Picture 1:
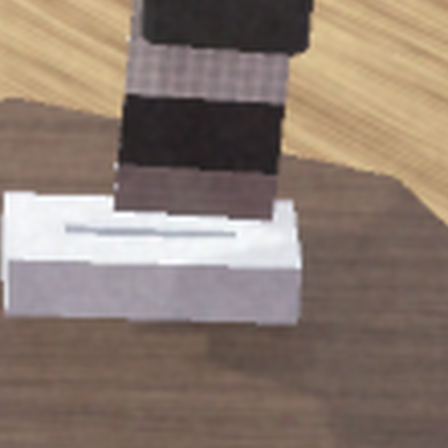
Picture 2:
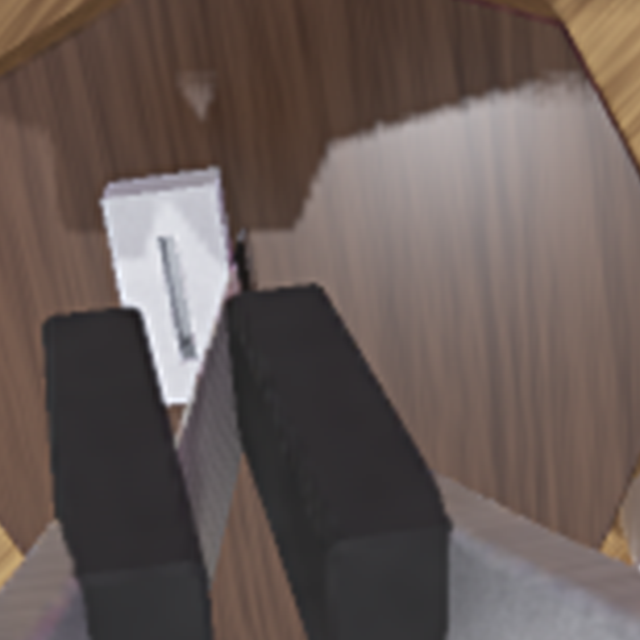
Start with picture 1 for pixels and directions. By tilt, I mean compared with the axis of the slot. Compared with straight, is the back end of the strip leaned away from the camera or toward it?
Away from the camera

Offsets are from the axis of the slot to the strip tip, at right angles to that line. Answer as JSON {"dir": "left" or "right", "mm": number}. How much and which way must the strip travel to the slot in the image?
{"dir": "left", "mm": 3.1}

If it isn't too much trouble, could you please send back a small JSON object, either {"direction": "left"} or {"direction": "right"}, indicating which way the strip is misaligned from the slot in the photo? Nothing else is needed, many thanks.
{"direction": "right"}

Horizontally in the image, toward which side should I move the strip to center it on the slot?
The left.

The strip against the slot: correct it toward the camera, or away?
away

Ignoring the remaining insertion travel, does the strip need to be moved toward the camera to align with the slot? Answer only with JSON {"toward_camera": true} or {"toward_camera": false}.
{"toward_camera": false}

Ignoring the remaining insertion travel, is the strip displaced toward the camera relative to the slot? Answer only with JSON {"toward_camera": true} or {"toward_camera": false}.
{"toward_camera": true}

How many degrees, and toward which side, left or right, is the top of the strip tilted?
2.1 degrees, right

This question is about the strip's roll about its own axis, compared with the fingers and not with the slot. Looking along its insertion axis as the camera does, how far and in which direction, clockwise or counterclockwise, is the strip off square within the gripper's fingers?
It's 4.5° counterclockwise off square in the fingers.

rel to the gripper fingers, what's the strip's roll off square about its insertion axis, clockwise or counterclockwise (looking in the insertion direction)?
counterclockwise
